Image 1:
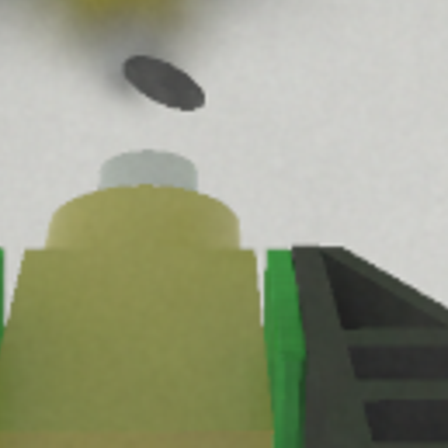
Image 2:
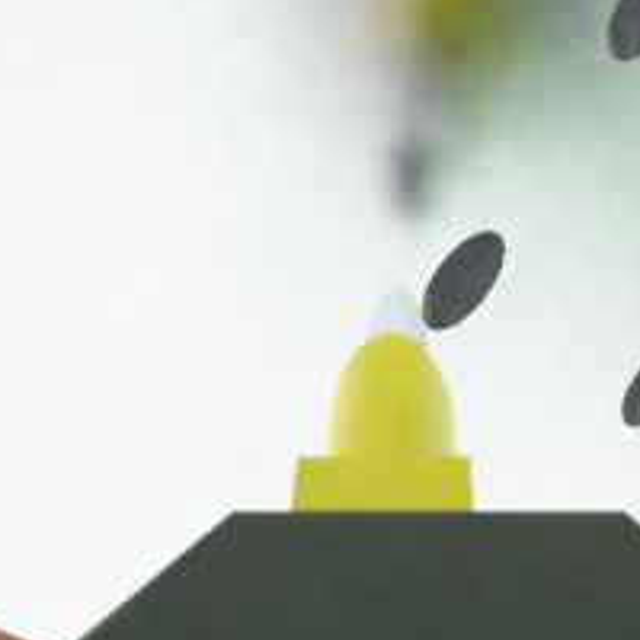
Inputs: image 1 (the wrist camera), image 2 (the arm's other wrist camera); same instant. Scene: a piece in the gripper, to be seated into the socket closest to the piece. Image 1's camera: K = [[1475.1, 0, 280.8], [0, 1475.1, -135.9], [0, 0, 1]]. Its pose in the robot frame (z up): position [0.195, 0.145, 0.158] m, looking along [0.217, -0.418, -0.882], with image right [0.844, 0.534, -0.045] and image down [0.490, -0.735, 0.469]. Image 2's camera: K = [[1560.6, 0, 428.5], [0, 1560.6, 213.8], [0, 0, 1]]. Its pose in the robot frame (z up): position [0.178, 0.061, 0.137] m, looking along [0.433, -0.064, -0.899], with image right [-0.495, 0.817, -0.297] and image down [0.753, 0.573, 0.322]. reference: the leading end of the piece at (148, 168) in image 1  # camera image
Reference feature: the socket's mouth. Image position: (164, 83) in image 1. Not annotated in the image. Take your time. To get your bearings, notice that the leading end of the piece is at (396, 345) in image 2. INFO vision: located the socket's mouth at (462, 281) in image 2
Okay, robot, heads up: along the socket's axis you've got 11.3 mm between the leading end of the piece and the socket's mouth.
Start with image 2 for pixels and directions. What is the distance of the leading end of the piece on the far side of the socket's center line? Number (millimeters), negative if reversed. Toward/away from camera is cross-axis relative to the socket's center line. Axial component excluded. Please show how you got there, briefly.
Image 2: tip at (396, 345), socket at (462, 281)
Image 1: tip at (148, 168), socket at (164, 83)
Let g be the gap along the axis, d the offset away from image 2's camera, and s the offset to the right in image 2
s ≈ -4.4 mm
In image 2 it looks 4.2 mm out along the axis: 0.52 g + 0.85 d + 0.03 s = 4.2
In image 1 it looks -2.6 mm across the axis (right is positive): 0.98 d + 0.18 s = -2.6
Solving: g = 11.3 mm, d = -1.8 mm
Answer: -1.8
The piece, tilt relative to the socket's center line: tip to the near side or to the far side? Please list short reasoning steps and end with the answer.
Tip at (396, 345)
10 mm back along its center line: (393, 429)
If it were straight, that would be at (389, 438)
The difference has a component of 9.0 px to the near side
At about 13.34 px/mm, that's 9.0 / 13.34 = 0.7 mm
Its back end leans asin(0.7 / 10) = 4° that way, so its tip points to the far side
Answer: Far side
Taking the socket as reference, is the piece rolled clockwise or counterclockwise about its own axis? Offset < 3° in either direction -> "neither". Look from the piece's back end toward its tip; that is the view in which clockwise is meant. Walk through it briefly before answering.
Across its tip, its midline runs from (367, 345) to (424, 345)
Matched to the socket, that would run from (371, 333) to (421, 357)
So it's rolled about 30° counterclockwise
Answer: Counterclockwise
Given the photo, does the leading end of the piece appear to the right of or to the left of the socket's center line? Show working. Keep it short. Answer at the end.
Tip at (396, 345), socket at (462, 281)
Gap along the axis ≈ 11.3 mm
Pushed straight in, it lands at (402, 257)
Its miss has a component of 60.8 px left
Scale that way ≈ 13.78 px/mm
Offset = 60.8 / 13.78 = 4.4 mm
Answer: Left
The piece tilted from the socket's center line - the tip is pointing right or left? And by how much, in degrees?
Left, 1°
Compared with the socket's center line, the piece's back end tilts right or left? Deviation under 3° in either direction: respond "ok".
ok
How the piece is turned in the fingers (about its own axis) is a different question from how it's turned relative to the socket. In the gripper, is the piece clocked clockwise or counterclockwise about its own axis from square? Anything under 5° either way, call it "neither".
neither
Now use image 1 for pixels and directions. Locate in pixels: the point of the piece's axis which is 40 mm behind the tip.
(133, 394)
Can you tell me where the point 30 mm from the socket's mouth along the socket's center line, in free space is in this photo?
(182, 211)
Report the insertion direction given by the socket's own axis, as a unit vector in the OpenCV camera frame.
[-0.13, -0.21, 0.97]
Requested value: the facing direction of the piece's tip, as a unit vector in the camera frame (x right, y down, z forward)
[-0.06, -0.19, 0.98]
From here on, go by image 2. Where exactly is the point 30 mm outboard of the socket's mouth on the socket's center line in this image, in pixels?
(461, 562)
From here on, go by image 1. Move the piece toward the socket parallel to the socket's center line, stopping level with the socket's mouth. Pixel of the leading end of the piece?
(144, 123)
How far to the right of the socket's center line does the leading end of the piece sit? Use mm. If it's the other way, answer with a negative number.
-2.5
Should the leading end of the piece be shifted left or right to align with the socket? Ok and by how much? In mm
Right, 2.5 mm
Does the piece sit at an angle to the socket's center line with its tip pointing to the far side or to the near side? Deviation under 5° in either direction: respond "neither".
neither
